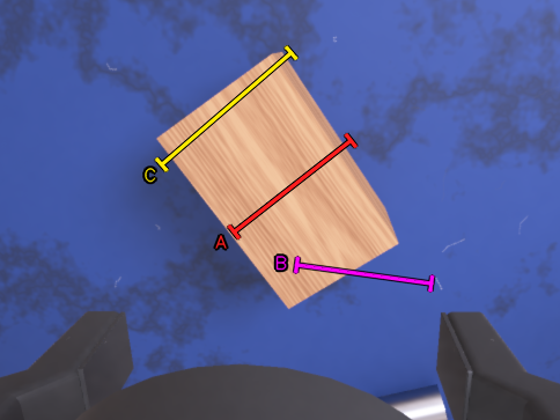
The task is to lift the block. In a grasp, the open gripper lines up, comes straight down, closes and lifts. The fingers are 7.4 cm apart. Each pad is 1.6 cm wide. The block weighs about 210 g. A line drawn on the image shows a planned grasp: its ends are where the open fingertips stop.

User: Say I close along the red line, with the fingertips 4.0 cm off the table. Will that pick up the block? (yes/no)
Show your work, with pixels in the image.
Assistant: Open fingertips: [234, 232] and [350, 140]
Way in: clear.
The fingers overlap it by 1.4 cm from their tips.
Width at the pads: 6.4 cm
Once gripped, the pads press on it about 5° from head-on.
Weight: about 210 g
Center of mass: [285, 177], 0.3 cm horizontally from the middle of where it's gripped
The pads can hold that.
Answer: yes
